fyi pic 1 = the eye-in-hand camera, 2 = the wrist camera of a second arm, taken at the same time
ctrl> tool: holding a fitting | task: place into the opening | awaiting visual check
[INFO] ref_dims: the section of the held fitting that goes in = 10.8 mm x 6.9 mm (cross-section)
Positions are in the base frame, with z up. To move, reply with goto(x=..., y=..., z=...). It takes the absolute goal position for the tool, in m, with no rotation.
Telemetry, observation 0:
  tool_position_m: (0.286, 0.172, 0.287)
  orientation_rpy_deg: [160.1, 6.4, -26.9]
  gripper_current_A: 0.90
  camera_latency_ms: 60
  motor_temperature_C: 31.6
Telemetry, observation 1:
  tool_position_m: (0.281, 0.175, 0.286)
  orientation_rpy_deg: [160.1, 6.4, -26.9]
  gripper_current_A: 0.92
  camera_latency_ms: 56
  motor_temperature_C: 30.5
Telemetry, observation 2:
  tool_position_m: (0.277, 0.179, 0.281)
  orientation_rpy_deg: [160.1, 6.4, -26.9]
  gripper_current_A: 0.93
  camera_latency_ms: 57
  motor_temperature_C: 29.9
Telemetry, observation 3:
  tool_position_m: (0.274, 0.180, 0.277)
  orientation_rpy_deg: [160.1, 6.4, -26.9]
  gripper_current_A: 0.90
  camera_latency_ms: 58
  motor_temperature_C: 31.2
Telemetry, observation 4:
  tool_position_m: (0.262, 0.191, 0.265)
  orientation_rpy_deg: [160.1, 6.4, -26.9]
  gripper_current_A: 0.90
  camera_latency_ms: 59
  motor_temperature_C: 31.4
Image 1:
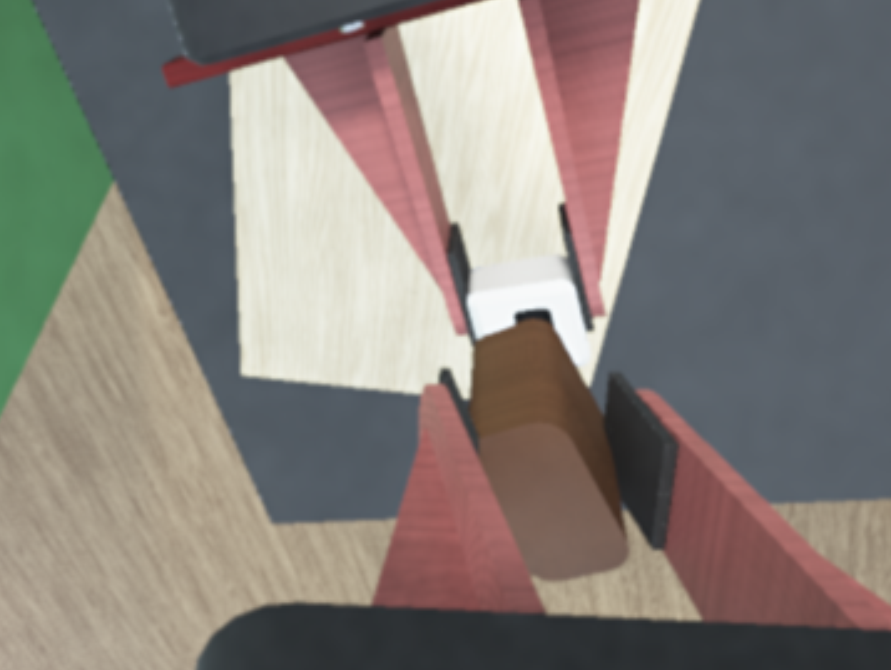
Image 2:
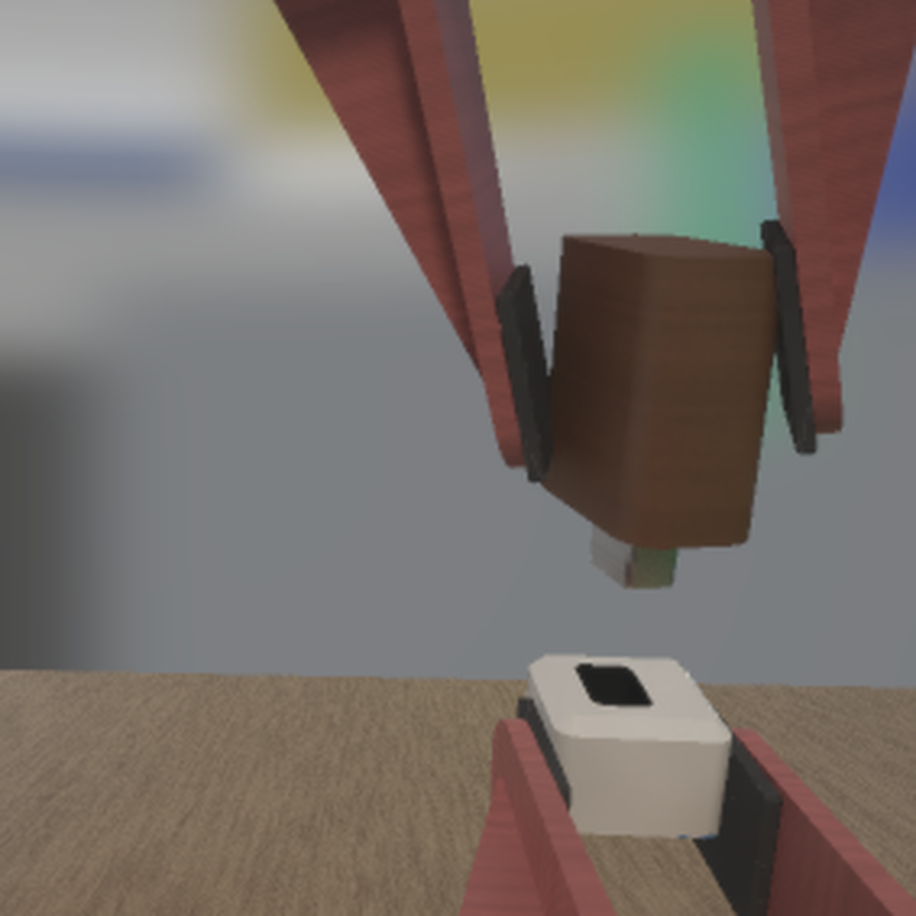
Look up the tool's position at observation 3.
(0.274, 0.180, 0.277)

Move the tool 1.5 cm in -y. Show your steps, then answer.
Now at (0.262, 0.191, 0.265)
Move by (0.000, -0.015, 0.000)
x: 0.262 + 0.000 = 0.262
y: 0.191 - 0.015 = 0.176
z: 0.265 + 0.000 = 0.265
=> goto(x=0.262, y=0.176, z=0.265)
